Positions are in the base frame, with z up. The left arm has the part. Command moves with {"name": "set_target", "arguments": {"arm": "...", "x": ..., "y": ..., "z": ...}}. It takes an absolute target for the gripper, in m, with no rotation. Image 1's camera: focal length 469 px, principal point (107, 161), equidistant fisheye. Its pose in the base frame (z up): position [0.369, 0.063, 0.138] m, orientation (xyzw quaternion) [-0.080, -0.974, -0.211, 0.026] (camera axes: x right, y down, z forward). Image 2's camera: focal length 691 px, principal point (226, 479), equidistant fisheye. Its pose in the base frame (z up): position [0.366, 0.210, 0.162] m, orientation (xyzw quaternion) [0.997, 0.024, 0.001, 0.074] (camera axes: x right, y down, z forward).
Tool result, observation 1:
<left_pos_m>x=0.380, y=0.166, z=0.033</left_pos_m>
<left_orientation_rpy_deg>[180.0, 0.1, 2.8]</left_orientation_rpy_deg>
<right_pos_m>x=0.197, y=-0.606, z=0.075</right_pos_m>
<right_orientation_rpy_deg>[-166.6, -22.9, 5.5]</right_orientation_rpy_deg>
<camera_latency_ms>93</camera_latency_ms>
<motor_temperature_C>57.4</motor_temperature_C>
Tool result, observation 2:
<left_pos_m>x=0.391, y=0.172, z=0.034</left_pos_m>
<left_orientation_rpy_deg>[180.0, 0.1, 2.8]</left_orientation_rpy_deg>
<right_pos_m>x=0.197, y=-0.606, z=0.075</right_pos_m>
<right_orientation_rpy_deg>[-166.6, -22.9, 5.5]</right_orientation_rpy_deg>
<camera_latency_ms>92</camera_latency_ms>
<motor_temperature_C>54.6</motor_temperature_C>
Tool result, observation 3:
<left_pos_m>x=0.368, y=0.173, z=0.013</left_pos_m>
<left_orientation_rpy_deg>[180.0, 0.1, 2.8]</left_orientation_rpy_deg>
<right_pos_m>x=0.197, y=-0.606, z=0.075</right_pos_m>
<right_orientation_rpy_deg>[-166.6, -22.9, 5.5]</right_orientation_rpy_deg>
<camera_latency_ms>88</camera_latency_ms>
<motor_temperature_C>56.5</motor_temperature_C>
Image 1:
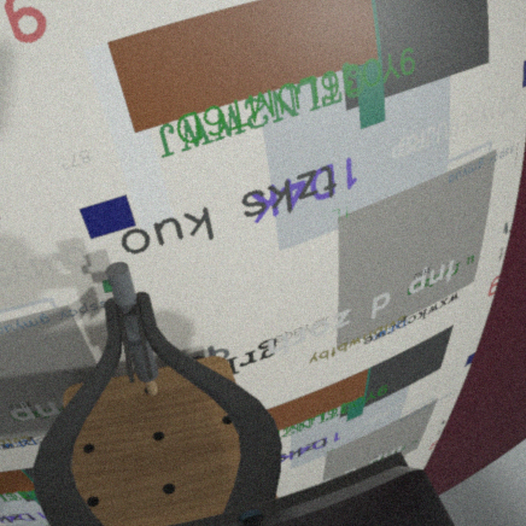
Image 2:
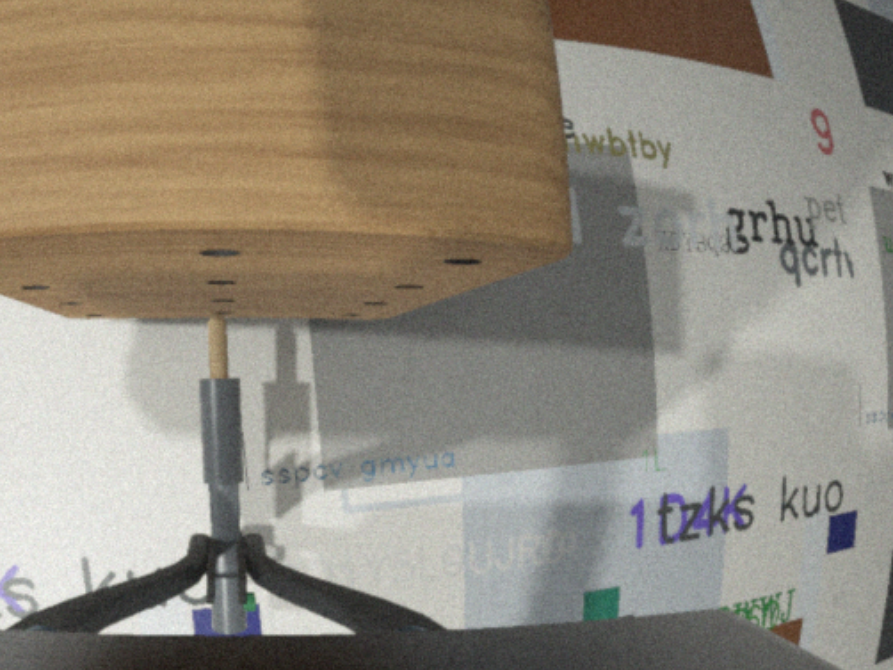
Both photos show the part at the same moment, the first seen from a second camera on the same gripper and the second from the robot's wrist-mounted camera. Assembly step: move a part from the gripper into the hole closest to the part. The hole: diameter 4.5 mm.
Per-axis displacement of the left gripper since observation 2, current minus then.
x=-0.023, y=0.001, z=-0.021
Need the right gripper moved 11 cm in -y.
{"name": "set_target", "arguments": {"arm": "right", "x": 0.197, "y": -0.716, "z": 0.075}}
